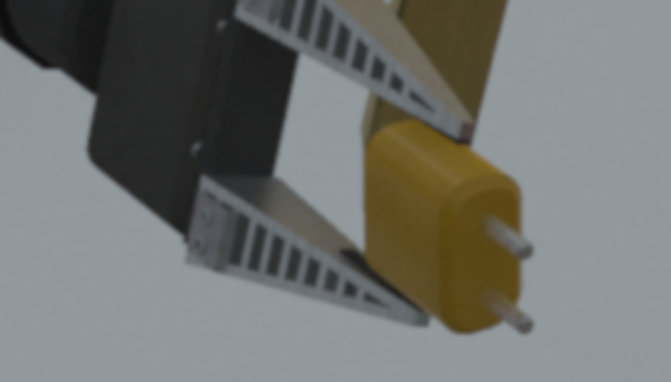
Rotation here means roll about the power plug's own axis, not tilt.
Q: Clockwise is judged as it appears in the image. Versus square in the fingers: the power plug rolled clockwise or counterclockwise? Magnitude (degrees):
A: 16.0° counterclockwise
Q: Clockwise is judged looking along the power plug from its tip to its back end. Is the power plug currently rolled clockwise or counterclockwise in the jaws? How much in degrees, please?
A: 16.0° counterclockwise
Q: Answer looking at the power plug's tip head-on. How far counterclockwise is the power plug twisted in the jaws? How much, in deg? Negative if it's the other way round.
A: +16.0
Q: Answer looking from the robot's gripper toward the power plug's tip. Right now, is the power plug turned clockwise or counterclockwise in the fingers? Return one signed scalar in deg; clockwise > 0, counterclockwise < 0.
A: +16.0
